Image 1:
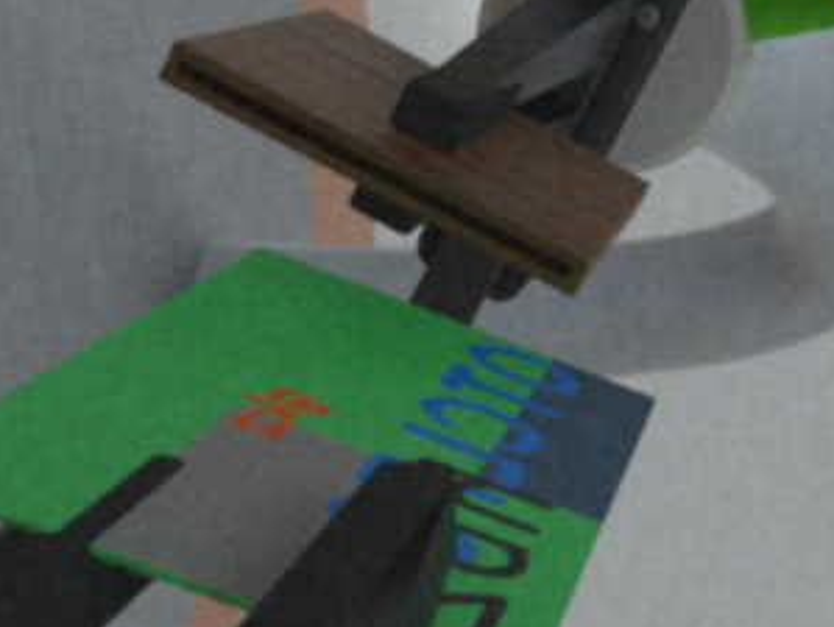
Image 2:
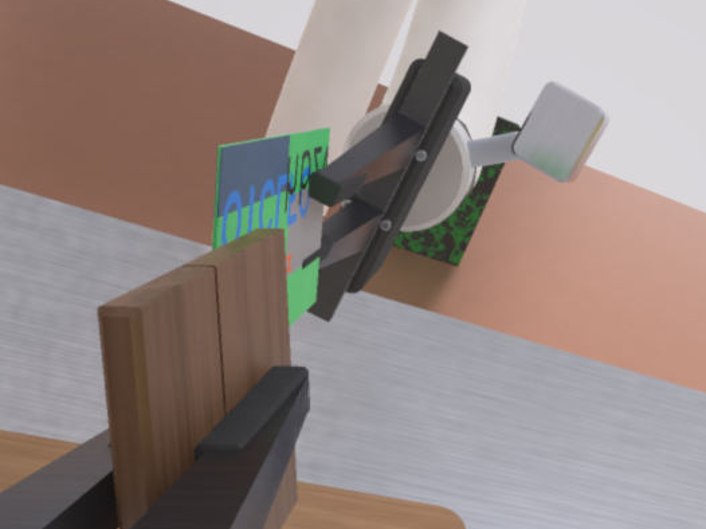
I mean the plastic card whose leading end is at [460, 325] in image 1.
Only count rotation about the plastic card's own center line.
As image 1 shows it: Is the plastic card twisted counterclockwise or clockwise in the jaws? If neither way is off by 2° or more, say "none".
clockwise
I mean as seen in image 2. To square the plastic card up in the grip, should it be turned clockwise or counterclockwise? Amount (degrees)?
20.5° clockwise
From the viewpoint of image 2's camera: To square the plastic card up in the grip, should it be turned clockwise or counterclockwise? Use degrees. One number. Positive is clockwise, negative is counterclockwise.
20.5
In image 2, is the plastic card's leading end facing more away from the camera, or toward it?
toward
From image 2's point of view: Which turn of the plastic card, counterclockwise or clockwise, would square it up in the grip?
clockwise
